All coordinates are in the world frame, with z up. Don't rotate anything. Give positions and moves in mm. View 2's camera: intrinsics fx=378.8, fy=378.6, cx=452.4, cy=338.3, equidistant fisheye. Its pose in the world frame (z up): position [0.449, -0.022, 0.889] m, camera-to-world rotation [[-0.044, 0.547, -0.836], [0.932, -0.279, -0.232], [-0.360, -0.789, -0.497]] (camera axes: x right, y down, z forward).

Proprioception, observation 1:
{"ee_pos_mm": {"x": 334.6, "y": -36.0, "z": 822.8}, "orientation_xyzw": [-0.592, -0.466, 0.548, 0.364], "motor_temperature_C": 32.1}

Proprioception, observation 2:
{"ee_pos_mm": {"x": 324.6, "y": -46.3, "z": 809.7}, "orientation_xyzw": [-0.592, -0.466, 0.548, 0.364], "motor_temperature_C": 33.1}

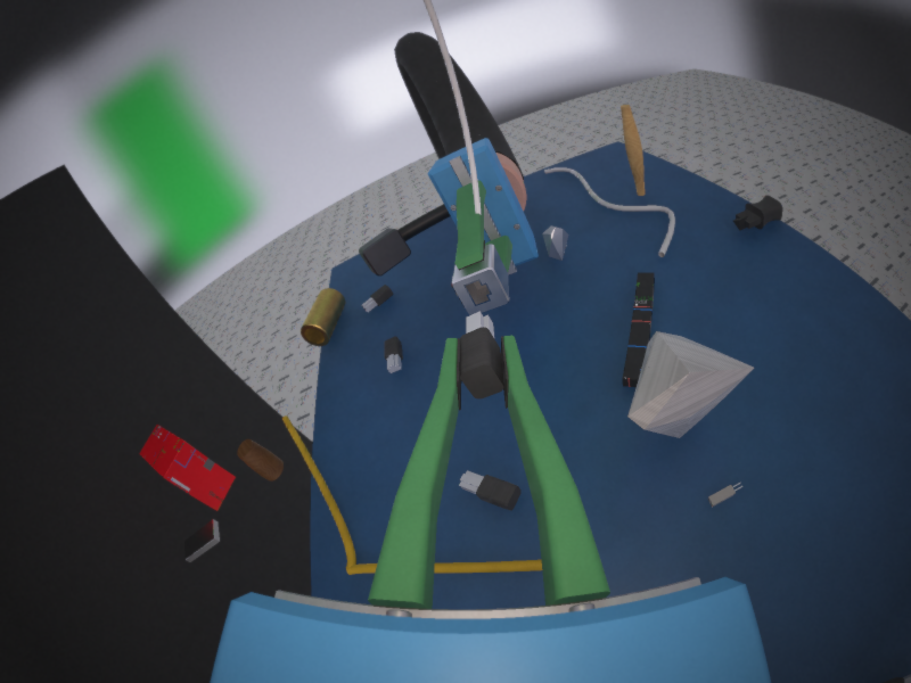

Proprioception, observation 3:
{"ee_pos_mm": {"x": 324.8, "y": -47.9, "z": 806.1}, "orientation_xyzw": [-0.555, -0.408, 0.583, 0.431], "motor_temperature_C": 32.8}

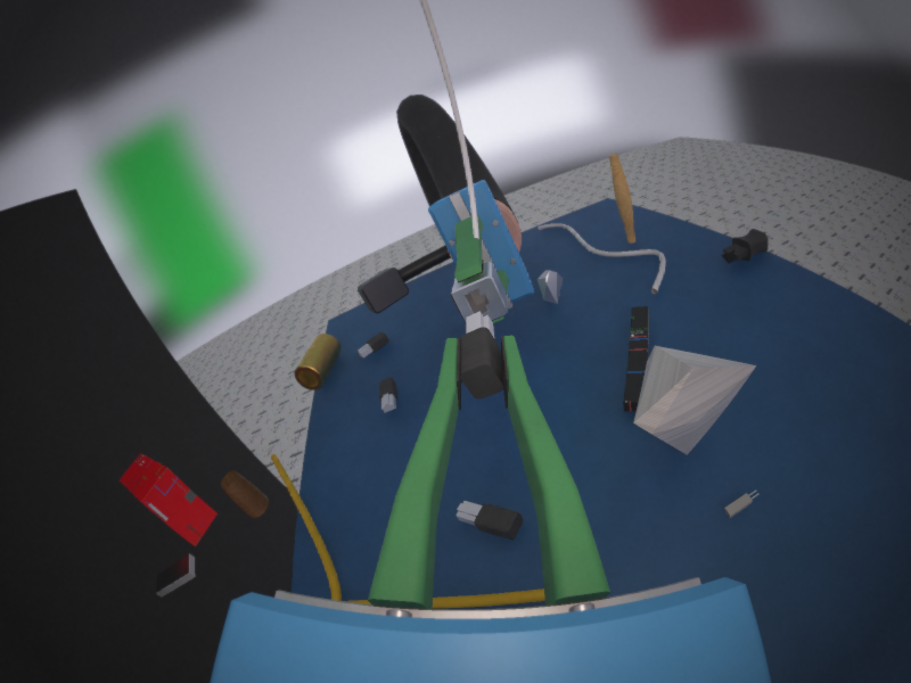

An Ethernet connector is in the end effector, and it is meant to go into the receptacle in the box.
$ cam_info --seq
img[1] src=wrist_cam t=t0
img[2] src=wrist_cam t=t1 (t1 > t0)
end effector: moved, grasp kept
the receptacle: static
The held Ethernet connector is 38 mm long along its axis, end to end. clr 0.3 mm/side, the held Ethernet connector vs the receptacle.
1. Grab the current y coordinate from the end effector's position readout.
-47.9 mm

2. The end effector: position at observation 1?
{"x": 334.6, "y": -36.0, "z": 822.8}

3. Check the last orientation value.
[-0.555, -0.408, 0.583, 0.431]

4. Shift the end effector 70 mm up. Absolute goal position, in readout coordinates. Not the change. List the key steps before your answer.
Now at {"x": 324.8, "y": -47.9, "z": 806.1}
Move by {"x": 0.0, "y": 0.0, "z": 70.0}
x: 324.8 + 0.0 = 324.8
y: -47.9 + 0.0 = -47.9
z: 806.1 + 70.0 = 876.1
Answer: {"x": 324.8, "y": -47.9, "z": 876.1}
